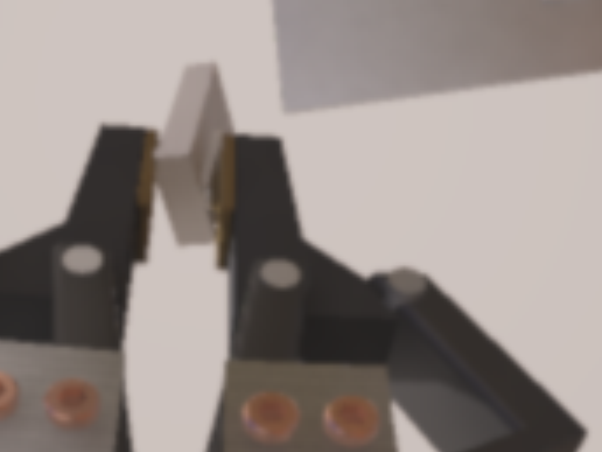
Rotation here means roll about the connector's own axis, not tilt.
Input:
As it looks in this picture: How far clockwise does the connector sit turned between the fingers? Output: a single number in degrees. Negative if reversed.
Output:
-18
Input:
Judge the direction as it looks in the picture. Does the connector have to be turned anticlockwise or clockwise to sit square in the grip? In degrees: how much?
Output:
clockwise, 18°
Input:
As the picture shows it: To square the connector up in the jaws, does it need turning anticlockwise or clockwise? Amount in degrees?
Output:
clockwise, 18°
